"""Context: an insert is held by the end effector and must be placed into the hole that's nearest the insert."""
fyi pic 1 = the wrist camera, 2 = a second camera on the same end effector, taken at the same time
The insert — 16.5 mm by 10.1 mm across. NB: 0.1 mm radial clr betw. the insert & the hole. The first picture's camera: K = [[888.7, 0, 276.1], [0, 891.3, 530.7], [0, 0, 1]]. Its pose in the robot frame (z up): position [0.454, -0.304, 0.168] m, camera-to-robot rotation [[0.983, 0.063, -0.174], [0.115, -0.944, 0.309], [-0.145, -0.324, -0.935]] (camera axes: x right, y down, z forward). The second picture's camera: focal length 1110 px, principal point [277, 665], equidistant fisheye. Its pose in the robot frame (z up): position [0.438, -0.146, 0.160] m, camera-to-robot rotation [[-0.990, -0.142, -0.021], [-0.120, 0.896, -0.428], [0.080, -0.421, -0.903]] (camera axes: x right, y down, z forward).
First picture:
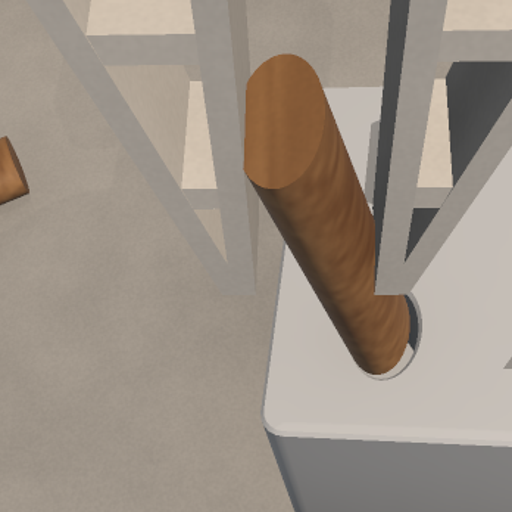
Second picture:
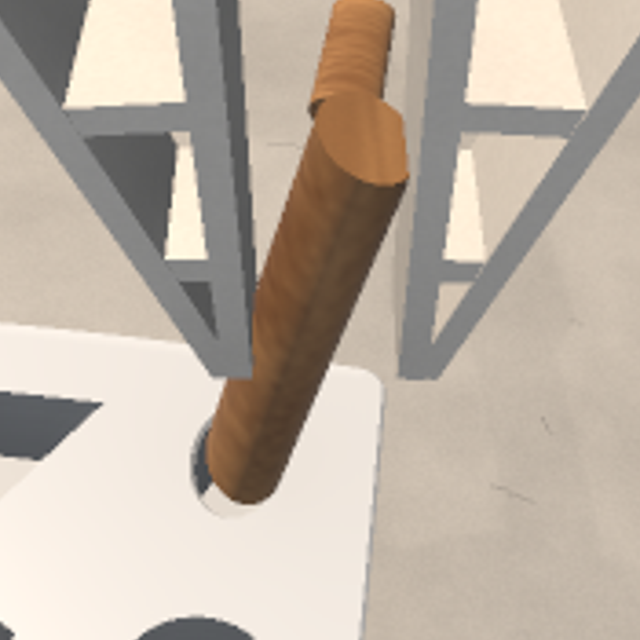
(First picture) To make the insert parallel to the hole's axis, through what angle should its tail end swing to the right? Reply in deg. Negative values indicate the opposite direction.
10.3

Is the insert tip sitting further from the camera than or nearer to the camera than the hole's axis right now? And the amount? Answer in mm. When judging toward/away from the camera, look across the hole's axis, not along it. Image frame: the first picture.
0 mm

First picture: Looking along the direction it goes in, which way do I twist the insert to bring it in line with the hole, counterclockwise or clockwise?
Twist it 5.7° clockwise.

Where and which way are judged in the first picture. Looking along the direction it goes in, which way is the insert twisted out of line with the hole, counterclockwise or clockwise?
It's twisted 5.7° counterclockwise out of line.

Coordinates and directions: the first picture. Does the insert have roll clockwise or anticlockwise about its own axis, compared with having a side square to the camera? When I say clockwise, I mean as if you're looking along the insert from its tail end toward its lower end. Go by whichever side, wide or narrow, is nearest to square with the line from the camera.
clockwise

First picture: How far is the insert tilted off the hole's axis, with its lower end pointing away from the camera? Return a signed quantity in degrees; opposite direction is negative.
4.6

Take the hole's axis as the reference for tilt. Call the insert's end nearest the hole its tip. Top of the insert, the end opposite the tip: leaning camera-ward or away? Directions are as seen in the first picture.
Camera-ward

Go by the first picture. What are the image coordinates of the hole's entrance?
[385, 329]

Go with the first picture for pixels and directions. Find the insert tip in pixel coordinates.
[377, 325]

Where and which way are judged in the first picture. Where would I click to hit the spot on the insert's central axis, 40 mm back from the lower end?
[303, 171]

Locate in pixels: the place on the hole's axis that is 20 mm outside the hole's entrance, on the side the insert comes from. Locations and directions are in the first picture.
[380, 251]

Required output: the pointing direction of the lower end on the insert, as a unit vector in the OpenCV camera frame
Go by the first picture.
[0.32, 0.23, 0.92]

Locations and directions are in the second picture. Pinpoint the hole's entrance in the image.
[236, 459]

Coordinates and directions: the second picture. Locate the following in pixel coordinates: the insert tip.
[245, 453]

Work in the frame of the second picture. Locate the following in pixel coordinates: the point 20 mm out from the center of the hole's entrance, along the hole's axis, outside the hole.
[244, 356]

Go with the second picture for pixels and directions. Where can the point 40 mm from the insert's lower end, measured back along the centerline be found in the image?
[339, 205]

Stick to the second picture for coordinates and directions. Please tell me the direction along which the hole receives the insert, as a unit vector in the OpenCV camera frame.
[-0.08, 0.42, 0.90]

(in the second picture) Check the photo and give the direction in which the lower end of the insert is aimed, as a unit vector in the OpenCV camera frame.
[-0.26, 0.48, 0.84]

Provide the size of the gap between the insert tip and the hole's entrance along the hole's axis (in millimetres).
1 mm

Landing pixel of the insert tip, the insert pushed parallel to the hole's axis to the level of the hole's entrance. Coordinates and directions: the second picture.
[244, 459]

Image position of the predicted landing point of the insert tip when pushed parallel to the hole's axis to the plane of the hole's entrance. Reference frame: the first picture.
[378, 330]

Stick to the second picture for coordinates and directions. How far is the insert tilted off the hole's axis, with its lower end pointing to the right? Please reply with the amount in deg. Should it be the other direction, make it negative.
-10.0

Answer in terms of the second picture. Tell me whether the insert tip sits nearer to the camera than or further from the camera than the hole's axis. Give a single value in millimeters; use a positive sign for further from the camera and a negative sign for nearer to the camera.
0

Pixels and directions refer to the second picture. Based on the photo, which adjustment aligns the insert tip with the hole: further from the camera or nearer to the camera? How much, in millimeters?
0 mm
